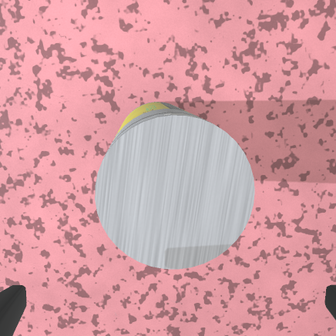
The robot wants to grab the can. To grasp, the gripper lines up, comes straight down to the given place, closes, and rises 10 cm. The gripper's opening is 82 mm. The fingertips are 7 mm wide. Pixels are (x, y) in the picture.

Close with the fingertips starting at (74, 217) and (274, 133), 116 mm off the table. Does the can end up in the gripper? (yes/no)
yes
